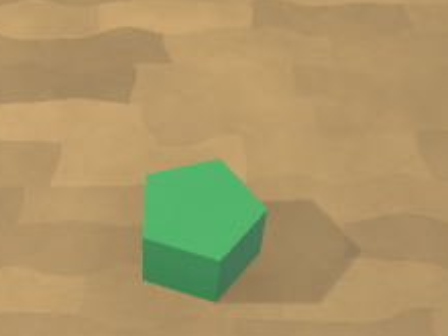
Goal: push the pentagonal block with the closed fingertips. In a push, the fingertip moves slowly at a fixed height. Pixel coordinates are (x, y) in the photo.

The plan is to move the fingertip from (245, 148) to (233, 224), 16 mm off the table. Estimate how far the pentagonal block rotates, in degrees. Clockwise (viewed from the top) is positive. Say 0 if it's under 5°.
28
